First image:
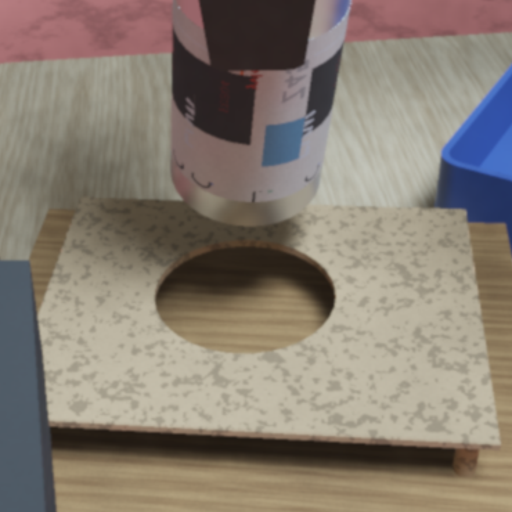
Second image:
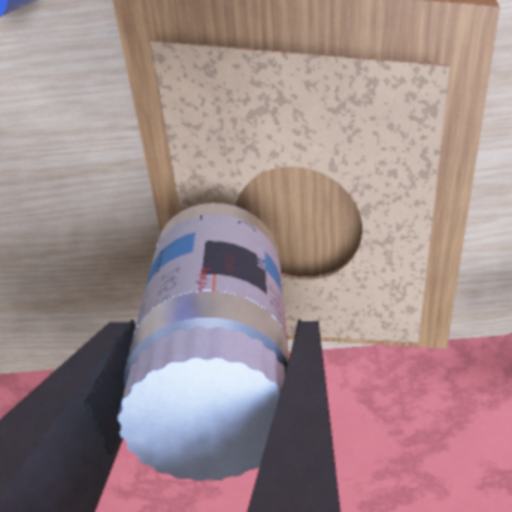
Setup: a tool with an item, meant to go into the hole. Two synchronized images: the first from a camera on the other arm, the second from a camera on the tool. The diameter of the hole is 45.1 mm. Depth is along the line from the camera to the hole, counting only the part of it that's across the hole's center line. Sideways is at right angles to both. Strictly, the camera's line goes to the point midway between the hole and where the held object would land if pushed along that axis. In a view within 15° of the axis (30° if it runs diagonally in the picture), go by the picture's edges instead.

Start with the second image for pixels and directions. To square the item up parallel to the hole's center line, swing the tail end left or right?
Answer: Left
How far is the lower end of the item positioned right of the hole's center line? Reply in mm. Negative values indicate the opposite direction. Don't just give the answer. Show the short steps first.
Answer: Leading end at [219, 255], hole at [298, 227]
Gap along the axis ≈ 19.4 mm
Pushed straight in, it lands at [232, 226]
Its miss has a component of 62.5 px left
Scale that way ≈ 2.95 px/mm
Offset = 62.5 / 2.95 = 21.2 mm
=> -21.2
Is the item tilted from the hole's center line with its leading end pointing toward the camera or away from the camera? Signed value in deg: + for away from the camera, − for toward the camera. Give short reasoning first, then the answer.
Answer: Leading end at [219, 255]
50 mm back along its center line: [213, 342]
If it were straight, that would be at [174, 356]
The difference has a component of 22.0 px toward the camera
At about 2.74 px/mm, that's 22.0 / 2.74 = 8.0 mm
Its tail end leans asin(8.0 / 50) = 9° that way, so its leading end points away from the camera
=> 9
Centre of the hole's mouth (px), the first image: [244, 293]
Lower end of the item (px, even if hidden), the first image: [245, 176]
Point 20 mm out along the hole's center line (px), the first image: [243, 227]
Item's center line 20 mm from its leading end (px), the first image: [250, 116]
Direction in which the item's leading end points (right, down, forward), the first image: [-0.04, 0.63, 0.78]
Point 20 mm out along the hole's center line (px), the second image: [290, 257]
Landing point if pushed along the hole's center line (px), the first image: [245, 238]
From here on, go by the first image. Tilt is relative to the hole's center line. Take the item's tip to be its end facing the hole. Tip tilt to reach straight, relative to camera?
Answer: 12° toward the camera.
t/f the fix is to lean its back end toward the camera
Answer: false
